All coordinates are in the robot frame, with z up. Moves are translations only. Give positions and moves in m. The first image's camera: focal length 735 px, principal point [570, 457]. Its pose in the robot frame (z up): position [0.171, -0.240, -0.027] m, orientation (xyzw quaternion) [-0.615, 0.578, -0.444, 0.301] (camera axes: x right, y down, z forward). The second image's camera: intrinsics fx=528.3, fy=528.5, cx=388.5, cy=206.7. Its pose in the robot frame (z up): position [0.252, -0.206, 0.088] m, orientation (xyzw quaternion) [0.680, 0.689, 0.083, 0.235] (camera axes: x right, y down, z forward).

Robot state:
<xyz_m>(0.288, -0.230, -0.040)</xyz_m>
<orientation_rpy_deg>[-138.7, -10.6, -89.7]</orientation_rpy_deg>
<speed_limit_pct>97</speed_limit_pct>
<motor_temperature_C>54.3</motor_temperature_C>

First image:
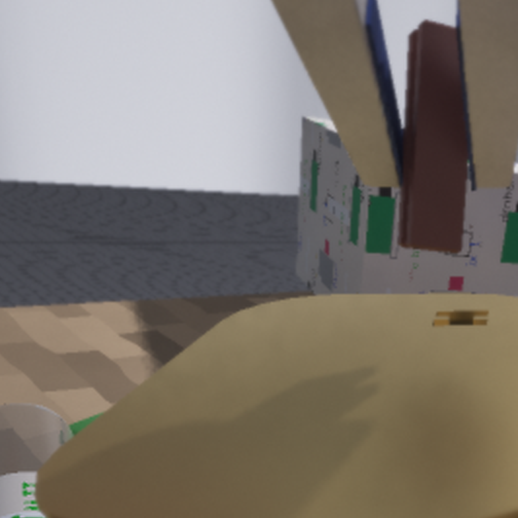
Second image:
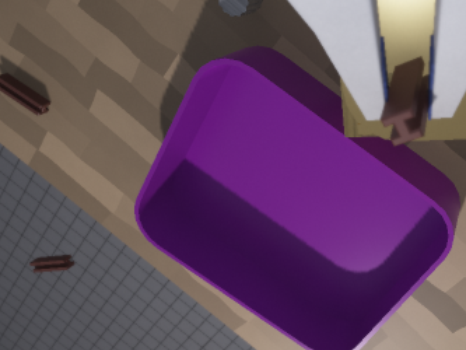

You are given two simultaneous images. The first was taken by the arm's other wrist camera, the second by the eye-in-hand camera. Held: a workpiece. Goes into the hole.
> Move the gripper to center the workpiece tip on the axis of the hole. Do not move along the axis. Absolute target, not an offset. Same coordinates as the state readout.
(0.294, -0.234, -0.039)

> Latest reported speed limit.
97%

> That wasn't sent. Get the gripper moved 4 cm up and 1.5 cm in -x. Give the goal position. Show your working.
Now at (0.288, -0.230, -0.040)
Move by (-0.015, 0.000, 0.040)
x: 0.288 - 0.015 = 0.273
y: -0.230 + 0.000 = -0.230
z: -0.040 + 0.040 = 0.000
=> (0.273, -0.230, 0.000)
